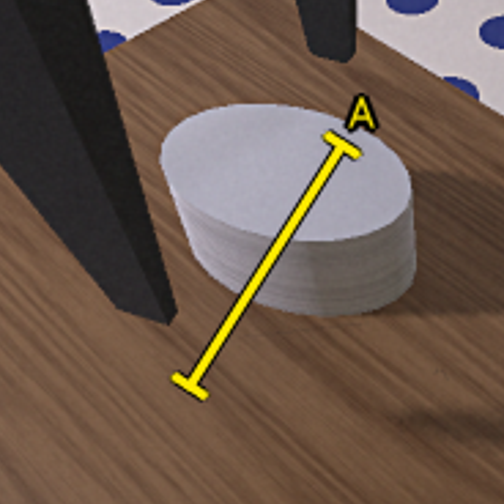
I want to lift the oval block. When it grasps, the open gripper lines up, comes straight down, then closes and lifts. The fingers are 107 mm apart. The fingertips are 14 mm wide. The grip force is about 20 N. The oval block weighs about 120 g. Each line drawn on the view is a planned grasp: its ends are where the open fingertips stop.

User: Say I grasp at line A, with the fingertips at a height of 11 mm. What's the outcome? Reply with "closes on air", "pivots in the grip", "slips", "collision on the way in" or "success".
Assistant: success
